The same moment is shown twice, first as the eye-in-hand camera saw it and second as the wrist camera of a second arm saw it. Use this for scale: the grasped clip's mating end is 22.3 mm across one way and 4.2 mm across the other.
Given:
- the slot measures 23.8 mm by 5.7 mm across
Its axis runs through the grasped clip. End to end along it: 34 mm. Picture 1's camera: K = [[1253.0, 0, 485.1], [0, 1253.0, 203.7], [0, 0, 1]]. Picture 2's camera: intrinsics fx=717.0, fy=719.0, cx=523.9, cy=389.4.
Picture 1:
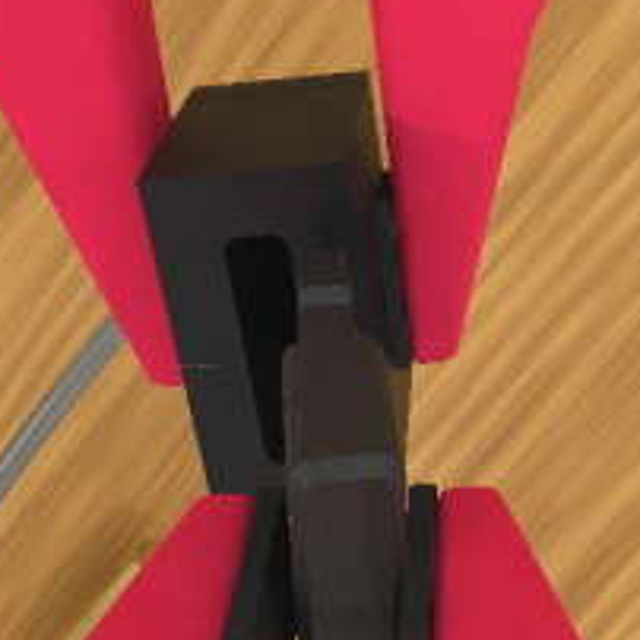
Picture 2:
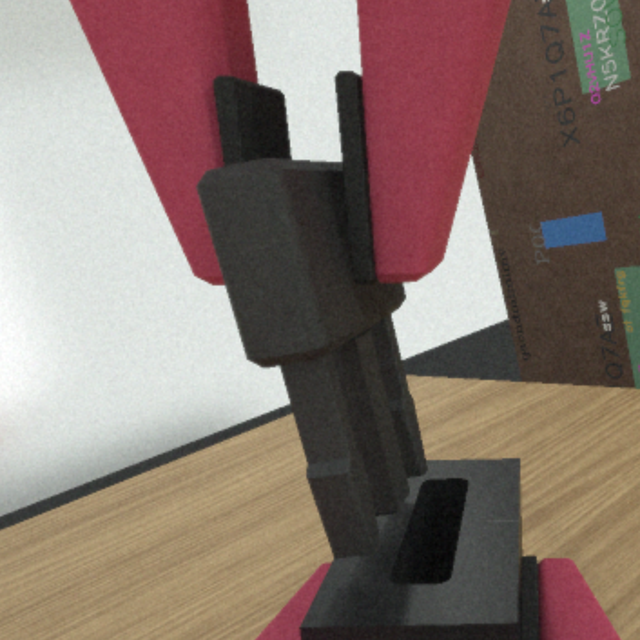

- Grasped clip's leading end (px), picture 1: (324, 352)
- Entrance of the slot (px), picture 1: (277, 354)
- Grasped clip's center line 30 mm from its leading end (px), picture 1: (349, 589)
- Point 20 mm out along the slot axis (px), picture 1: (240, 494)
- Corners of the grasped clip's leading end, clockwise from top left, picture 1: (294, 252), (344, 249), (351, 445), (305, 449)
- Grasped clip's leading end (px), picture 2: (386, 508)
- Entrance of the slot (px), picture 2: (434, 523)
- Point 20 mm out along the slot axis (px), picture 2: (422, 339)
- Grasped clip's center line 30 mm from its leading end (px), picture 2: (311, 215)
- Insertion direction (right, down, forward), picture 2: [0.02, 0.96, 0.28]
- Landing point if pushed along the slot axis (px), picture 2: (388, 530)
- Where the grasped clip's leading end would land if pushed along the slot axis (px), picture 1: (327, 337)

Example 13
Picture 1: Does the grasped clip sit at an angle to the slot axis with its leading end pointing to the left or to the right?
Left

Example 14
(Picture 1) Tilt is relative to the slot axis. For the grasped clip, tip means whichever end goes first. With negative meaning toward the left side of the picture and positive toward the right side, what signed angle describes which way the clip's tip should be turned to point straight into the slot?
+9°

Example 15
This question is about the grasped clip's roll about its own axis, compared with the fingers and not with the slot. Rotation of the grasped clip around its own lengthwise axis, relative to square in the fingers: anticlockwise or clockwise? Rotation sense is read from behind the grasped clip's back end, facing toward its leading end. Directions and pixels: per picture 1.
Clockwise

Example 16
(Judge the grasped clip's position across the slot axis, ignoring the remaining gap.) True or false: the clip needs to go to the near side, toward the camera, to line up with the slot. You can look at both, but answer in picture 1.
False

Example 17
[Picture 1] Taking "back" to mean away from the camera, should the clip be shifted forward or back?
back

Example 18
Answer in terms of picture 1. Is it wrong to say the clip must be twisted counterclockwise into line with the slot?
No
